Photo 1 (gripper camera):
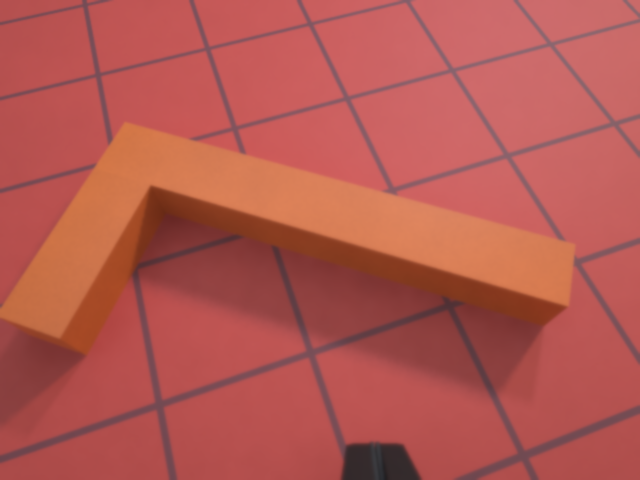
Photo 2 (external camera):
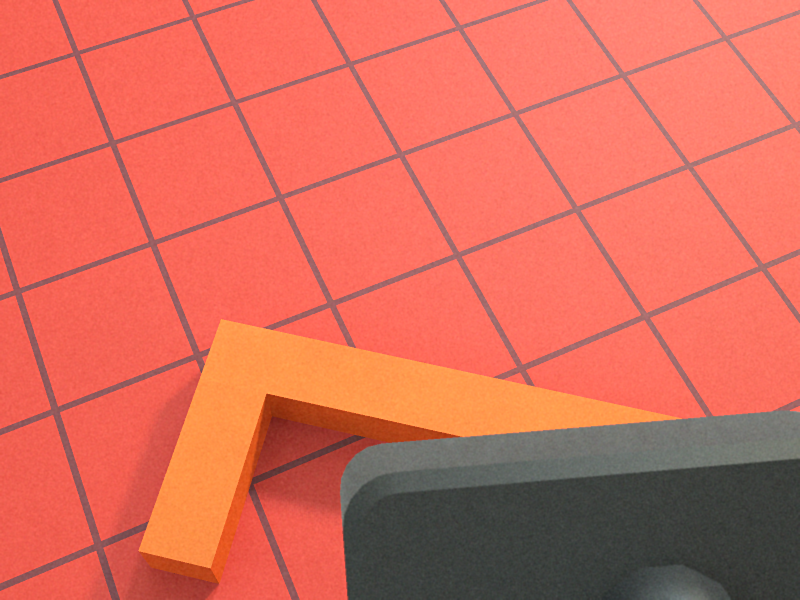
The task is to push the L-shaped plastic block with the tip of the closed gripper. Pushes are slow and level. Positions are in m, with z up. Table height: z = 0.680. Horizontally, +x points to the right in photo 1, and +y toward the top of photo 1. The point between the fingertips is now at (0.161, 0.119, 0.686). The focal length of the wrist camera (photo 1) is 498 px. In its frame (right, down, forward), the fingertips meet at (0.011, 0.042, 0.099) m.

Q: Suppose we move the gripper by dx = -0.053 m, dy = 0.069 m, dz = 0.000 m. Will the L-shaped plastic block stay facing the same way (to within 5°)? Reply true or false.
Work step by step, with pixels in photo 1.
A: The push goes from (374, 450) to (159, 167).
In photo 1, it goes mostly up.
The center of mass is at (264, 229).
The push's line passes left of the center of mass.
Pushing up, left of the center of mass, turns it clockwise.
Answer: false
